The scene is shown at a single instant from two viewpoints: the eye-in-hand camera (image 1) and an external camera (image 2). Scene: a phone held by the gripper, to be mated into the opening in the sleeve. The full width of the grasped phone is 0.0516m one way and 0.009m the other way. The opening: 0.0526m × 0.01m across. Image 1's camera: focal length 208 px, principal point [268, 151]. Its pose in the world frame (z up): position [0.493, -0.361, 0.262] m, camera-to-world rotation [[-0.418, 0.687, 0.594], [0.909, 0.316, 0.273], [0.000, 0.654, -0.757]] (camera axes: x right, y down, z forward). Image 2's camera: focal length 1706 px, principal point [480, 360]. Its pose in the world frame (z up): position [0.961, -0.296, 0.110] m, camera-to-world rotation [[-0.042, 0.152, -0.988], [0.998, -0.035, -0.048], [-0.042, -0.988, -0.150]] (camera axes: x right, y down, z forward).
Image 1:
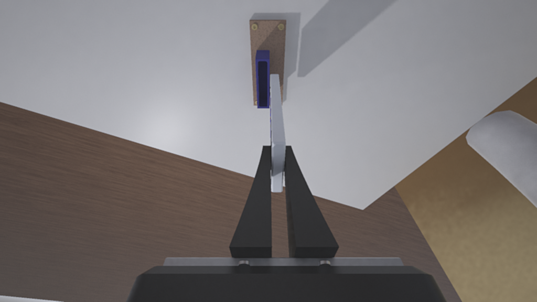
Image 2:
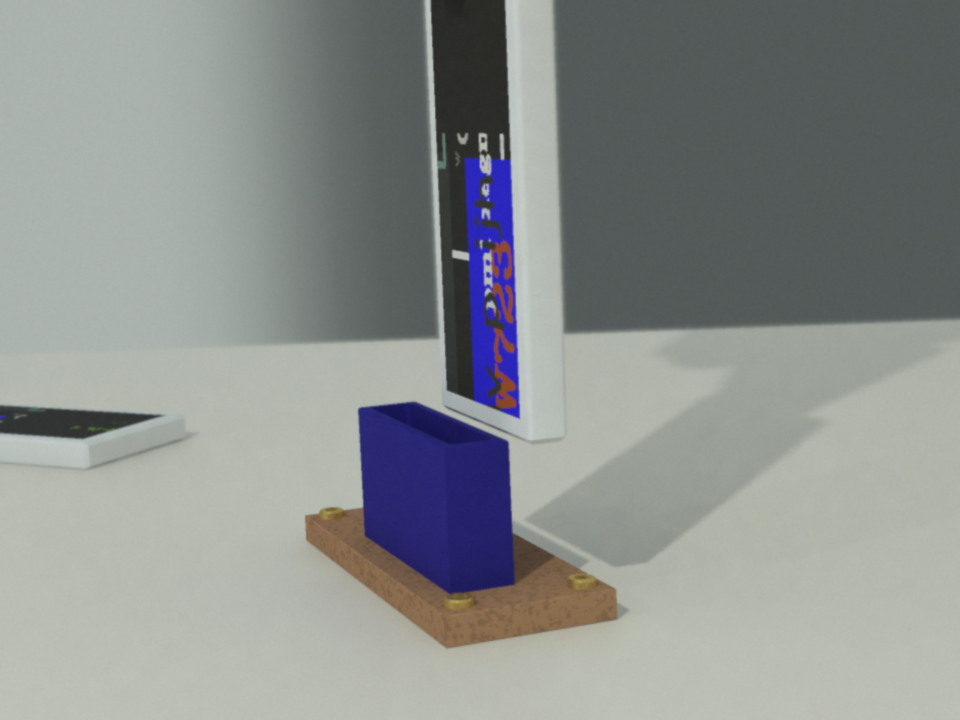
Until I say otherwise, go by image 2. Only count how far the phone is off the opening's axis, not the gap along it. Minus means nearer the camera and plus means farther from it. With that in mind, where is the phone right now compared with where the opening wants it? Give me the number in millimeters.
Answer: -6.8 mm
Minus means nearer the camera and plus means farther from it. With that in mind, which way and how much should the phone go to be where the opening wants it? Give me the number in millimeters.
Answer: +6.8 mm
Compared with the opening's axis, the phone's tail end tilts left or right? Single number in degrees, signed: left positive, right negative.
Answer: 0
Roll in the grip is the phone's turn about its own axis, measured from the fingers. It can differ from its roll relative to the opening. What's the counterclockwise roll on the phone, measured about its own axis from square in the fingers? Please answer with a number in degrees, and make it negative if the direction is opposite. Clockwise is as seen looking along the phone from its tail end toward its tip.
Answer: 0
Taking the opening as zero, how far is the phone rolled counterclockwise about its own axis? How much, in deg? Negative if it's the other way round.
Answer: 0
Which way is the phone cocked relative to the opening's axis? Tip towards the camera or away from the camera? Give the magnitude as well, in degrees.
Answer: 0°
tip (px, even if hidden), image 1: [274, 96]
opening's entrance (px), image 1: [262, 85]
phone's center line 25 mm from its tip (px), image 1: [274, 106]
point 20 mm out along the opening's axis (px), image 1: [262, 93]
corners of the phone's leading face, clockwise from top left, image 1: [271, 74], [277, 74], [276, 114], [271, 114]
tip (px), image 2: [501, 424]
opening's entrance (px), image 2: [428, 422]
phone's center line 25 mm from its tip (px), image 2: [497, 312]
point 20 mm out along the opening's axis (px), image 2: [424, 335]
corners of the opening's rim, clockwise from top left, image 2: [370, 407], [409, 403], [494, 439], [450, 444]
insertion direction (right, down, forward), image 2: [0.04, 0.99, 0.15]
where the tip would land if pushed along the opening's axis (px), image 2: [501, 425]
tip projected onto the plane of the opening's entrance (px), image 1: [274, 95]
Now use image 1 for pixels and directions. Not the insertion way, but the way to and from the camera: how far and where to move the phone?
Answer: 12.3 mm closer to the camera
